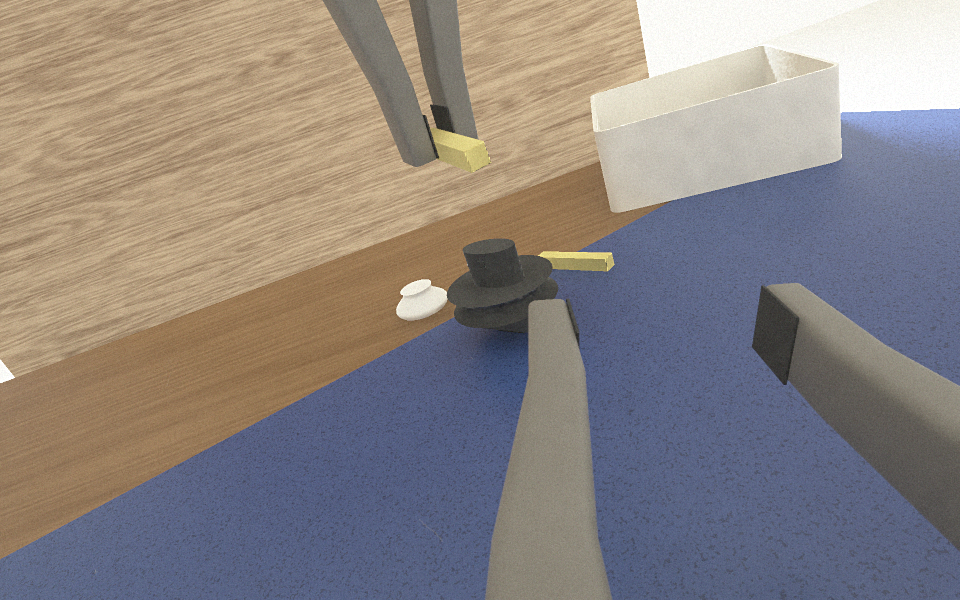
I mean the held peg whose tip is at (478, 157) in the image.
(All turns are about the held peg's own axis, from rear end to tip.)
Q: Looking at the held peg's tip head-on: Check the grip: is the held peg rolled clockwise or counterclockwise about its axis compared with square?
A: counterclockwise
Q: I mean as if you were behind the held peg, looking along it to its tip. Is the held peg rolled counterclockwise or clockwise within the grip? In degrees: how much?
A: clockwise, 5°
